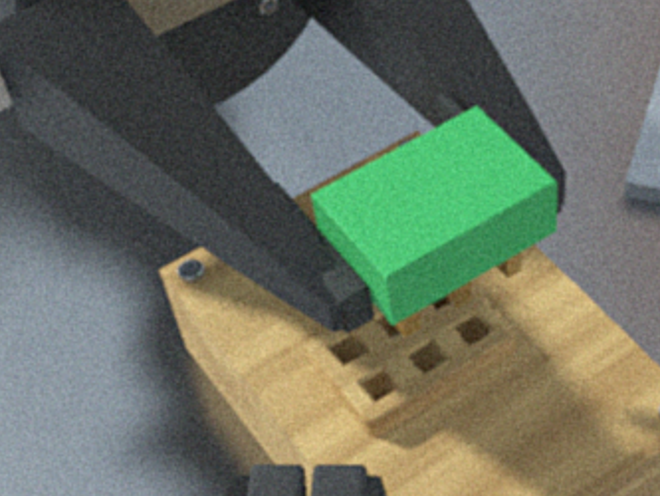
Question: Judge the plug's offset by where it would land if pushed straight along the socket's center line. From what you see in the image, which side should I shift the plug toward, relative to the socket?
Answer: The left

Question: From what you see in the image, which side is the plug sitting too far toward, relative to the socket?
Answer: The right

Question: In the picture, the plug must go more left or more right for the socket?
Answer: More left

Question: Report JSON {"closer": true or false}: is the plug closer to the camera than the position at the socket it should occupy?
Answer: {"closer": true}

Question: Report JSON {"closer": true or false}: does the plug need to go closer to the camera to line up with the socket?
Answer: {"closer": false}
